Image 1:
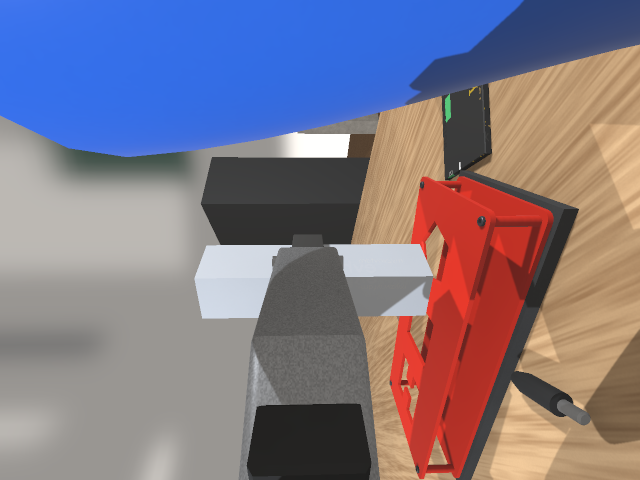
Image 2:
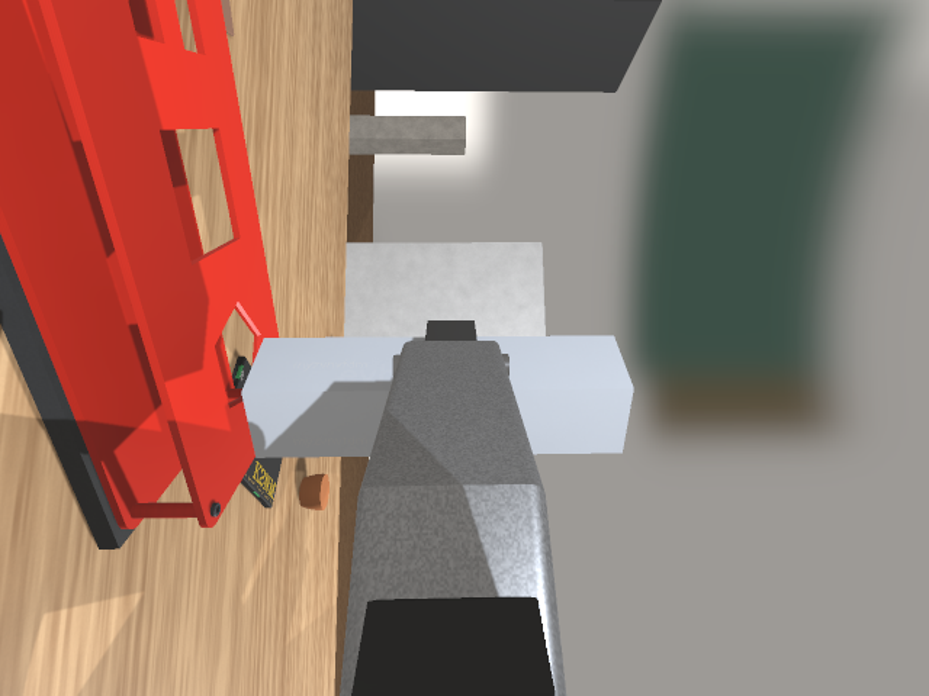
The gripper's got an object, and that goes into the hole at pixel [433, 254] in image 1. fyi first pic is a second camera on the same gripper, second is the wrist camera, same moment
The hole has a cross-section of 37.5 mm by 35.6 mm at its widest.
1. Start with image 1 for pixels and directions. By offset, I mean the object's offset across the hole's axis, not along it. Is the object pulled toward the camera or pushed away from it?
pulled

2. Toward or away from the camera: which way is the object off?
Toward the camera

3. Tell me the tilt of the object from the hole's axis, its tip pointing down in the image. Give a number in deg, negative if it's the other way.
0

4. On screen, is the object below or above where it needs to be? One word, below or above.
below

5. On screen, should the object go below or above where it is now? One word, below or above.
above
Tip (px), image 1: [418, 280]
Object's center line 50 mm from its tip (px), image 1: [324, 280]
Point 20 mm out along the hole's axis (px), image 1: [401, 254]
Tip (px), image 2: [267, 398]
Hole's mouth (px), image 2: [241, 356]
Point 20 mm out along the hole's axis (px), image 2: [294, 356]
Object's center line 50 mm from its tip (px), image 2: [423, 396]
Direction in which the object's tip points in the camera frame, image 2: [-1.00, 0.01, -0.03]
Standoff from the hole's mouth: 20 mm
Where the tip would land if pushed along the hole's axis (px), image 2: [203, 398]
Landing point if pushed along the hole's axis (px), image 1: [455, 279]

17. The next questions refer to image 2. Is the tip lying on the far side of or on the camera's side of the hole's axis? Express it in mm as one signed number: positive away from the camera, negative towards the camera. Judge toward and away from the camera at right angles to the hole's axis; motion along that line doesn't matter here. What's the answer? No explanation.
-28

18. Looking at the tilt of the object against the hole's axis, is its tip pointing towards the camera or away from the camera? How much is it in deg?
0 deg
